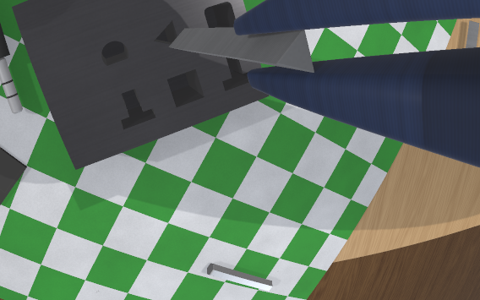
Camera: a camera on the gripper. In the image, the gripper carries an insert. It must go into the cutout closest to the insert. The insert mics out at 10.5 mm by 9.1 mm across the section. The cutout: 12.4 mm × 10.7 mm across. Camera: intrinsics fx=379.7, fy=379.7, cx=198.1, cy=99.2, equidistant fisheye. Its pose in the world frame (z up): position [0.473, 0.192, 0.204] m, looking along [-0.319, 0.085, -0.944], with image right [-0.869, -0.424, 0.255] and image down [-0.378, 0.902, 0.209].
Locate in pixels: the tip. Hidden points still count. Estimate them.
(181, 42)

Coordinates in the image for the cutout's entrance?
(169, 35)

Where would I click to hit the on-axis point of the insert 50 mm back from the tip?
(231, 47)

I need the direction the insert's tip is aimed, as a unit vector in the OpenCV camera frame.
[-0.34, -0.17, 0.93]

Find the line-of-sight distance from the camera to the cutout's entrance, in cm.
17.4 cm

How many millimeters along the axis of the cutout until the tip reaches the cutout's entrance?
Can't tell exactly from nearly end-on: probably 9 to 27 mm. A look from the side would settle it.

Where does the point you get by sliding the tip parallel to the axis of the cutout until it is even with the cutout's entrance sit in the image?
(174, 40)

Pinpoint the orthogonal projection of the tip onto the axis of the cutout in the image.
(175, 37)

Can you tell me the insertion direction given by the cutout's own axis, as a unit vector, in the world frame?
[0.00, 0.00, -1.00]

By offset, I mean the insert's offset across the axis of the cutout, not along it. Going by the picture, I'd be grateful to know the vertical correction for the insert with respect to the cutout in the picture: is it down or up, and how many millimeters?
Up, 2.1 mm

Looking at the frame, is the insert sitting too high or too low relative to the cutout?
Too low

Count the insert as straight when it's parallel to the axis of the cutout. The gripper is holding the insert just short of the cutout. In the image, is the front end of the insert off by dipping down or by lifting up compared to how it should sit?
down

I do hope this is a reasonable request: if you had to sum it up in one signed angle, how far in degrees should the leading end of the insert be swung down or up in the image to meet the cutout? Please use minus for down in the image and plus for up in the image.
+2°

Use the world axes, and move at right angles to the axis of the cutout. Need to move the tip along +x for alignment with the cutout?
yes

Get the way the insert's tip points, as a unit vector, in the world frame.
[0.06, 0.07, -1.00]

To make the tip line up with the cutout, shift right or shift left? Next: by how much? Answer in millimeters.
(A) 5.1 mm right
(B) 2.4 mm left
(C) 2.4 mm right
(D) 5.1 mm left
B

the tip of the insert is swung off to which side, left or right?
left

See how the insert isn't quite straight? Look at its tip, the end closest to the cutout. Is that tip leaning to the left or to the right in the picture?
Left

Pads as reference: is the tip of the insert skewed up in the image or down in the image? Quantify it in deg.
down, 1 degree
